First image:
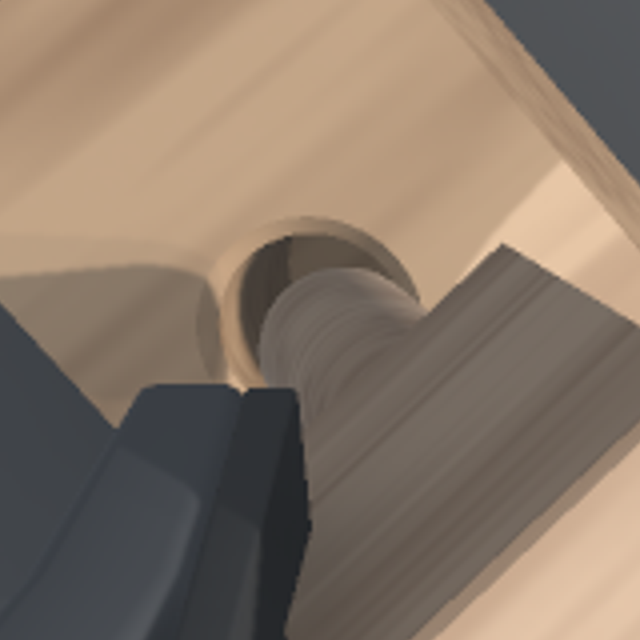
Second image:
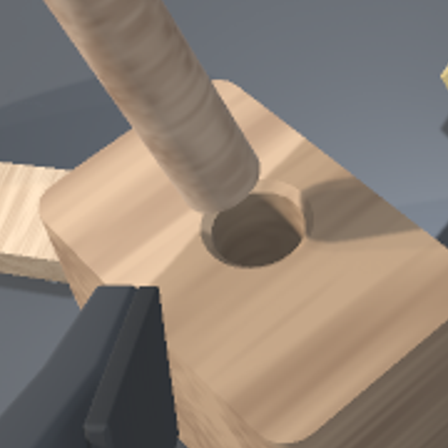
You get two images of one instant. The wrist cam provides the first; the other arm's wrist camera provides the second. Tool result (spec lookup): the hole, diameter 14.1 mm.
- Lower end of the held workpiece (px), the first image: (343, 350)
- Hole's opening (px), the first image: (311, 330)
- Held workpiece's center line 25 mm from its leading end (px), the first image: (404, 415)
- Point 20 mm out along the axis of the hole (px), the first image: (271, 375)
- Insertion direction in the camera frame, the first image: [-0.06, -0.24, 0.97]
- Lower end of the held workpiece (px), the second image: (221, 179)
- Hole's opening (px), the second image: (256, 222)
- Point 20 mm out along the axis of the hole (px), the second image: (238, 129)
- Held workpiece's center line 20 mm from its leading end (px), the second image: (159, 84)
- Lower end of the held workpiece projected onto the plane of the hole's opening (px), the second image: (232, 225)
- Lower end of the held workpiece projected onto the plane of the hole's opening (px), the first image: (360, 328)

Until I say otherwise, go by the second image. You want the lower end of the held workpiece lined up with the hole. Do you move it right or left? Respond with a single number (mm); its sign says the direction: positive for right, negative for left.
+3.6

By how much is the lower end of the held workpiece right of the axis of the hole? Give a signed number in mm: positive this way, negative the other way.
-3.6

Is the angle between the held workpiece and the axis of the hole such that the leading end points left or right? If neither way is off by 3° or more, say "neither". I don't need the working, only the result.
Right

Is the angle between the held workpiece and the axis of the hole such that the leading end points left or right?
Right

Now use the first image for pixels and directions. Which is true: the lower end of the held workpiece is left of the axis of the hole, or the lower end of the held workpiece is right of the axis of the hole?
Right
